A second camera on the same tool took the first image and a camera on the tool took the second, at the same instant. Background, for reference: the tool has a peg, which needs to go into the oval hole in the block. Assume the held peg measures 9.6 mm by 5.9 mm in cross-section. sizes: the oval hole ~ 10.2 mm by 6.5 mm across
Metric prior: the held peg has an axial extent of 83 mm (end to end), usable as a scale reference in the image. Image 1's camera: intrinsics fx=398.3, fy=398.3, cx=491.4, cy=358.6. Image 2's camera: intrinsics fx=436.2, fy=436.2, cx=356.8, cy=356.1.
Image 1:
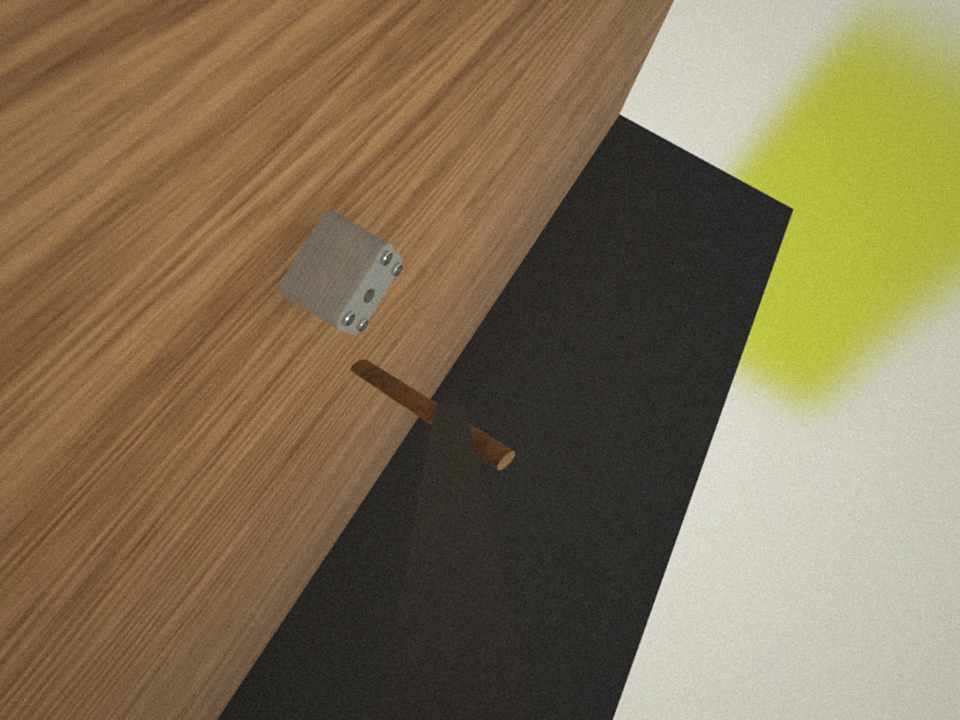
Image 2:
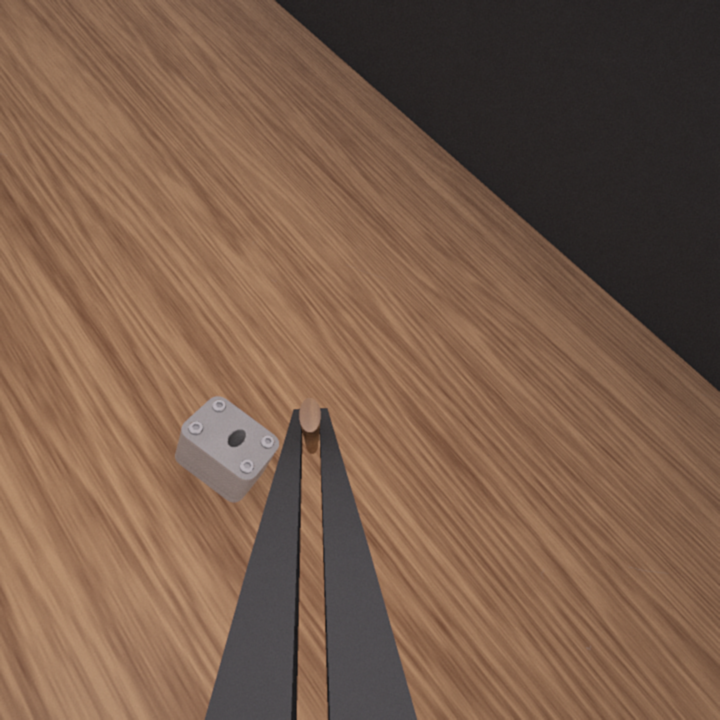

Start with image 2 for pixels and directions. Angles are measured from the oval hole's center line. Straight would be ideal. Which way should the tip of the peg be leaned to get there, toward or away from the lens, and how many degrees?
Toward the lens, 29°

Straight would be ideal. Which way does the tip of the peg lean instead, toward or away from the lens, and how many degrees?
Away from the lens, 29°

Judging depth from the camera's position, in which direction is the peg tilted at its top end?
Toward the camera's position

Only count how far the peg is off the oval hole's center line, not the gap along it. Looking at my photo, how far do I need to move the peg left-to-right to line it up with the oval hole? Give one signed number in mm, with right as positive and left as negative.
-30.5 mm

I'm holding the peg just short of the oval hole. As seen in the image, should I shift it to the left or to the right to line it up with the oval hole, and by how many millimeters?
To the left, 30.5 mm

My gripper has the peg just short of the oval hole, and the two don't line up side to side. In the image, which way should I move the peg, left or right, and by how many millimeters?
Left, 30.5 mm

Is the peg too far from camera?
Yes

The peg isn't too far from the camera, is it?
Yes, it is.

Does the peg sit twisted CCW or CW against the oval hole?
It sits twisted 37° CCW.

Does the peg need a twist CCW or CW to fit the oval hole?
It needs a 37° twist CW.

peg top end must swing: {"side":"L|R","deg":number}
{"side":"R","deg":7}
